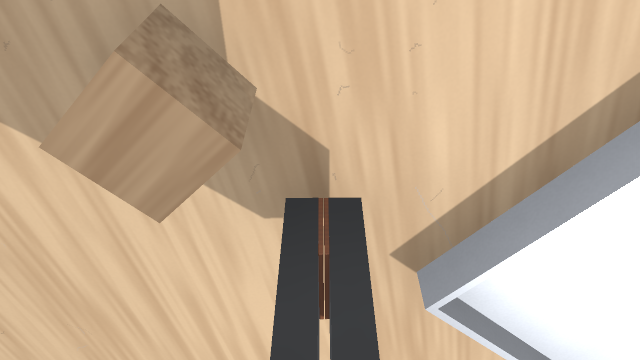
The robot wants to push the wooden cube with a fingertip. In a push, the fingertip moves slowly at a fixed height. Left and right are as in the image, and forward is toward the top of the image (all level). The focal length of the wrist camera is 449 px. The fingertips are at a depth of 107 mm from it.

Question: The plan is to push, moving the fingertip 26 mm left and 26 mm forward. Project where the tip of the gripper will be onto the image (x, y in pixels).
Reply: (197, 139)

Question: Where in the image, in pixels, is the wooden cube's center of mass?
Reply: (160, 114)

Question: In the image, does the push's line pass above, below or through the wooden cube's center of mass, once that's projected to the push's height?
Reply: Through it

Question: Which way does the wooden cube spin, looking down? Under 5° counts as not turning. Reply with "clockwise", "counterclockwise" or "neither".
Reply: neither
